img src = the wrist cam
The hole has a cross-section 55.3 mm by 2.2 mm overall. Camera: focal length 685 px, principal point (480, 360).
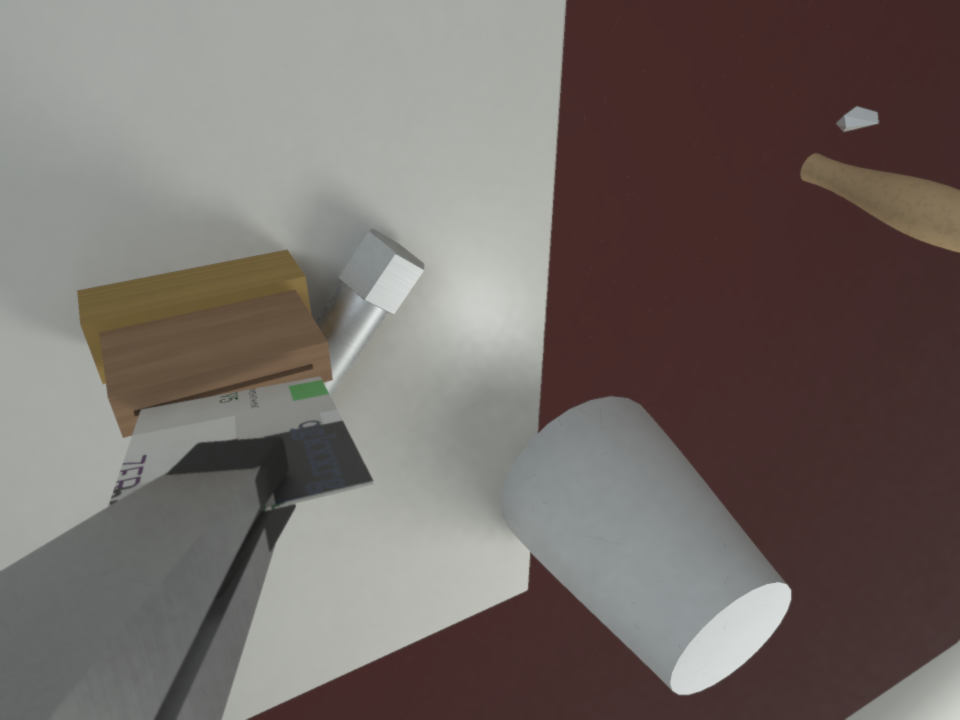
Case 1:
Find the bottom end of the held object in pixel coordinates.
(234, 393)
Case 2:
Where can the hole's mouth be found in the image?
(227, 388)
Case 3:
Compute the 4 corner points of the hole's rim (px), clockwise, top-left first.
(133, 410), (312, 363), (312, 369), (135, 416)
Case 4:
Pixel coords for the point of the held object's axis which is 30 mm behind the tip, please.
(236, 424)
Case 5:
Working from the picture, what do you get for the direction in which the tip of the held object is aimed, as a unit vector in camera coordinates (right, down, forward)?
[-0.34, -0.24, 0.91]
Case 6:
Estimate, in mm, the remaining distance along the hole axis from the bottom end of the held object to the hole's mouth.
3.5 mm
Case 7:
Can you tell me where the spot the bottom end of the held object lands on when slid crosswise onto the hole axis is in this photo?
(230, 394)
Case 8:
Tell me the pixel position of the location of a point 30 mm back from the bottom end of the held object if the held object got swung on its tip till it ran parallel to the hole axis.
(256, 451)
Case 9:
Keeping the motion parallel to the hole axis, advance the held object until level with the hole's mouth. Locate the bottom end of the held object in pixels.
(232, 387)
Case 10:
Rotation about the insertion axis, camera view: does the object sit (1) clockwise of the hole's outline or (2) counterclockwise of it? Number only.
1
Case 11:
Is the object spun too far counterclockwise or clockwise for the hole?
Clockwise
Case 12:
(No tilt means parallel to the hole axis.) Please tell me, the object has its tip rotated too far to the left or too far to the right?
Too far to the right.
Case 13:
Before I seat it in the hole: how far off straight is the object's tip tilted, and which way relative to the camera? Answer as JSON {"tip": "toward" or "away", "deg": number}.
{"tip": "away", "deg": 20}
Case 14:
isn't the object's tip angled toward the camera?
no
